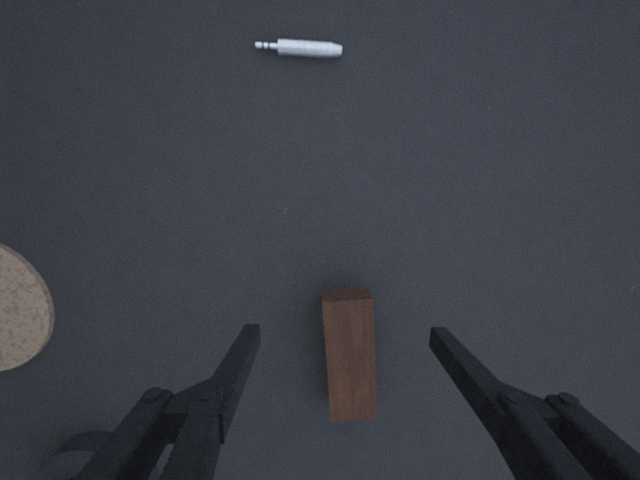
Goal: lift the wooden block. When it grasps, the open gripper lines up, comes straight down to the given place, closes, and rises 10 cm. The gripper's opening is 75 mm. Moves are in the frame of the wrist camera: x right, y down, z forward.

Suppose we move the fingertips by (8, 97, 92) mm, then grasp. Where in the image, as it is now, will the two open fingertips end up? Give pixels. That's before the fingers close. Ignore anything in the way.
(296, 418) and (392, 419)

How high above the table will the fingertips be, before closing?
6 mm

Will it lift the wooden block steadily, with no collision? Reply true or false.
false
